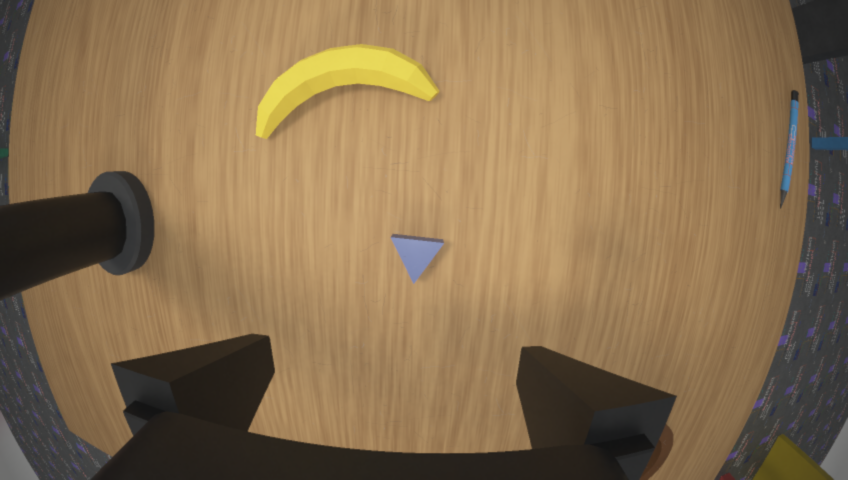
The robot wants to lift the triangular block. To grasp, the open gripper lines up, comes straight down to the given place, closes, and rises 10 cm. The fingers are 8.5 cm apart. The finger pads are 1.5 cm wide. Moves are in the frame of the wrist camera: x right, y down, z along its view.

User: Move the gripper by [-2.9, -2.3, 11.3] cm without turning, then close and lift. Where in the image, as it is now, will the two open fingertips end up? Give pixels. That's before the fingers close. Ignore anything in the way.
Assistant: [301, 265] and [427, 270]

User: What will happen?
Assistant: A finger hits the triangular block on the way in.

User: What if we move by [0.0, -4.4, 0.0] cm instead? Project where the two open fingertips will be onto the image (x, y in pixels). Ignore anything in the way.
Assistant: [267, 226] and [522, 233]

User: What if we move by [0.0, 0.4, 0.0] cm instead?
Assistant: [273, 365] and [517, 376]

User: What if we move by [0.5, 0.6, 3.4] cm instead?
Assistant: [315, 345] and [509, 351]

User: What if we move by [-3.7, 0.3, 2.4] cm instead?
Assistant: [222, 336] and [411, 353]

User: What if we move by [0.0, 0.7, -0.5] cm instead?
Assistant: [268, 377] and [519, 390]

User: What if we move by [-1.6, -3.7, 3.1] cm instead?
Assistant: [264, 245] and [463, 251]

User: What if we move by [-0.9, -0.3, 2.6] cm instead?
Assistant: [276, 326] and [480, 336]

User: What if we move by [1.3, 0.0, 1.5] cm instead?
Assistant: [319, 344] and [541, 349]
